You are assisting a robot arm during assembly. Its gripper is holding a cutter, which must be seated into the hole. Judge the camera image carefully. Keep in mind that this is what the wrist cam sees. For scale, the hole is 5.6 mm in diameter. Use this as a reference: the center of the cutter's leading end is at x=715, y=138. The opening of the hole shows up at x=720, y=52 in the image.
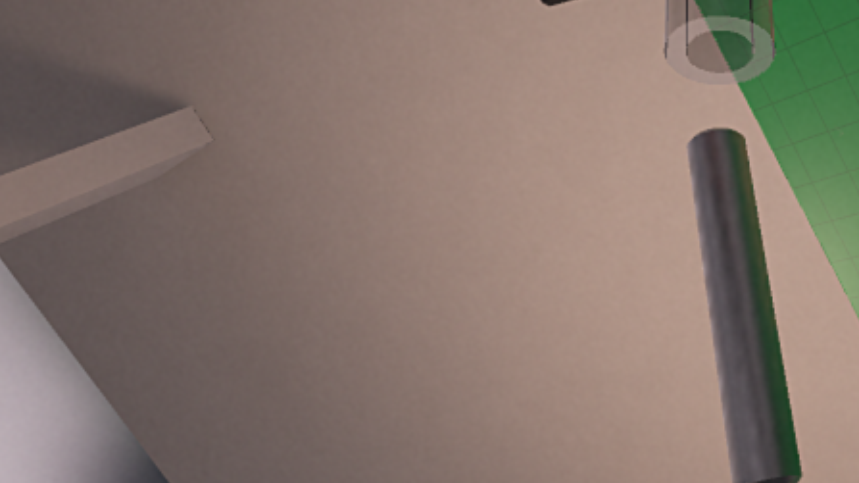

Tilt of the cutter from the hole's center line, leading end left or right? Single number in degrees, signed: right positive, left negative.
-6.8
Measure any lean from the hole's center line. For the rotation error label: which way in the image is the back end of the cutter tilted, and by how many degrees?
Right, 6.8°
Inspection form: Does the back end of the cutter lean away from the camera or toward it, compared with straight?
The back end leans 5.2° away from the camera.
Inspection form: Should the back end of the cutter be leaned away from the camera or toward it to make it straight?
The back end should be leaned 5.2° toward the camera.
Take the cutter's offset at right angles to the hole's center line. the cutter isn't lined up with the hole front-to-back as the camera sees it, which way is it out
back, away from the camera
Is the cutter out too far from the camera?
Yes
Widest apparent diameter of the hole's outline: 69 px
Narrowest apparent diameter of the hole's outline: 42 px
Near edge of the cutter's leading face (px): x=715, y=127
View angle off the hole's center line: 51.7°
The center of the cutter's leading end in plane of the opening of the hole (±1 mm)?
No
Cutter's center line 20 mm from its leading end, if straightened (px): x=719, y=383
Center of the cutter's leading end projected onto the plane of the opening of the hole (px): x=714, y=74
